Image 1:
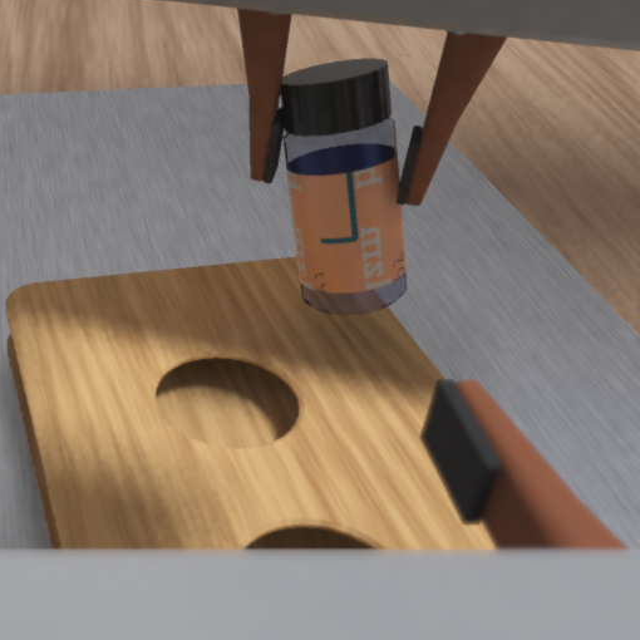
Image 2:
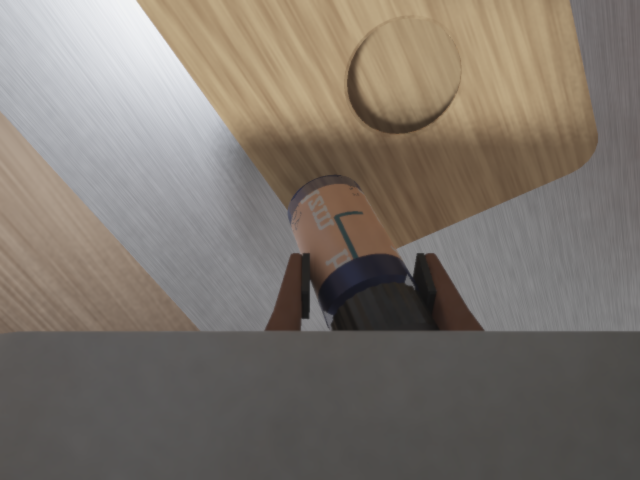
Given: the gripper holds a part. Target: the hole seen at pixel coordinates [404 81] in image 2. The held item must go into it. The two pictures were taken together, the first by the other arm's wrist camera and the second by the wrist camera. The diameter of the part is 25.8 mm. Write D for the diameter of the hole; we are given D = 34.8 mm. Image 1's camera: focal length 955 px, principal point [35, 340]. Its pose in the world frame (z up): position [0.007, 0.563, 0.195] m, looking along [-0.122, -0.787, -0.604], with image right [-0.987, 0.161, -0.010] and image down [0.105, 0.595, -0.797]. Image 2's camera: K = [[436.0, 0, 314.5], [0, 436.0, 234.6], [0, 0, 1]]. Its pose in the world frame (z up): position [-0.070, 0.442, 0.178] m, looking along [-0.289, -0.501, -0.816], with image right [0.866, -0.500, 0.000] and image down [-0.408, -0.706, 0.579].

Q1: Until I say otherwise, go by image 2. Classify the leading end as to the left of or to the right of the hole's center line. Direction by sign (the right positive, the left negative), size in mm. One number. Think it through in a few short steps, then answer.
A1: Leading end at [324, 203], hole at [404, 81]
Gap along the axis ≈ 11.3 mm
Pushed straight in, it lands at [323, 186]
Its miss has a component of 100.6 px to the left
Scale that way ≈ 3.08 px/mm
Offset = 100.6 / 3.08 = 32.7 mm
So: -32.7

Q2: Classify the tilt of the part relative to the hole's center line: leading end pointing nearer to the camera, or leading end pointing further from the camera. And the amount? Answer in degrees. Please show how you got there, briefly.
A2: If it were straight, the part would be seen about 31° from end-on
It's seen about 43° from end-on
Its tail end leans 43 - 31 = 12° further from the camera, so its leading end points nearer to the camera
So: Nearer, 12 deg

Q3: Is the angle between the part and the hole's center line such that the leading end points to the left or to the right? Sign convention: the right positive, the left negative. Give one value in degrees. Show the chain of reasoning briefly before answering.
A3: Leading end at [324, 203]
50 mm back along its center line: [381, 326]
If it were straight, that would be at [327, 312]
The difference has a component of 46.5 px to the right
At about 4.06 px/mm, that's 46.5 / 4.06 = 11.5 mm
Its tail end leans asin(11.5 / 50) = 13° that way, so its leading end points to the left
So: -13

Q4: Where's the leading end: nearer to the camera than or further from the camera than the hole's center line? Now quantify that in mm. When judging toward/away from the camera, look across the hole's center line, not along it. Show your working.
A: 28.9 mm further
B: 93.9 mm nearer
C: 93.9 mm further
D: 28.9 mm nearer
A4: Image 2: leading end at [324, 203], hole at [404, 81]
Image 1: leading end at [354, 297], hole at [227, 396]
Let g be the gap along the axis, d the offset away from image 2's camera, and s the offset to the right in image 2
s ≈ -32.7 mm
In image 2 it looks 18.7 mm out along the axis: 0.33 g + 0.89 d + 0.33 s = 18.7
In image 1 it looks 30.0 mm out along the axis: 0.77 g + 0.63 d - 0.09 s = 30.0
Solving: g = 11.5 mm, d = 28.9 mm
So: A

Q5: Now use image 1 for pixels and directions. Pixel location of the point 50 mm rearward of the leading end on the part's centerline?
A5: [335, 105]

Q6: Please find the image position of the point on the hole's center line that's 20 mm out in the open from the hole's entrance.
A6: [236, 330]

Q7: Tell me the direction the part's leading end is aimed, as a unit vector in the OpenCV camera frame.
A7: [0.21, 0.90, 0.38]

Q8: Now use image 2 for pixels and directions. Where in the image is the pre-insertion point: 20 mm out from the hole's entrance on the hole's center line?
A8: [416, 103]

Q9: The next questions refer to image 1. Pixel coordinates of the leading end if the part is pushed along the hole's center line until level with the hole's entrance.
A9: [345, 332]
